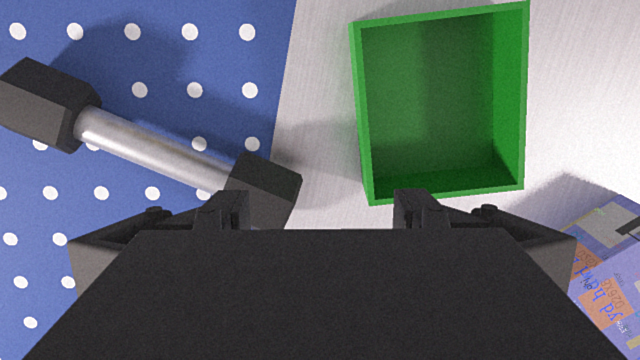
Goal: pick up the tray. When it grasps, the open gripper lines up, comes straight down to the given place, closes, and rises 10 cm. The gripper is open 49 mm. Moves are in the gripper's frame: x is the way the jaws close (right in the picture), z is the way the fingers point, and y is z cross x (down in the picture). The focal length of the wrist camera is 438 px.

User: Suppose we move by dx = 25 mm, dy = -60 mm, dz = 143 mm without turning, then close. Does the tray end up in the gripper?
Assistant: No.

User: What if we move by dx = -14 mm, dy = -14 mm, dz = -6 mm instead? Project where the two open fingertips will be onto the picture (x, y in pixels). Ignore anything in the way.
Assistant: (202, 187) and (354, 186)

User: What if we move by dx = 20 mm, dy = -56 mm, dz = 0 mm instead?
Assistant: (305, 52) and (466, 51)
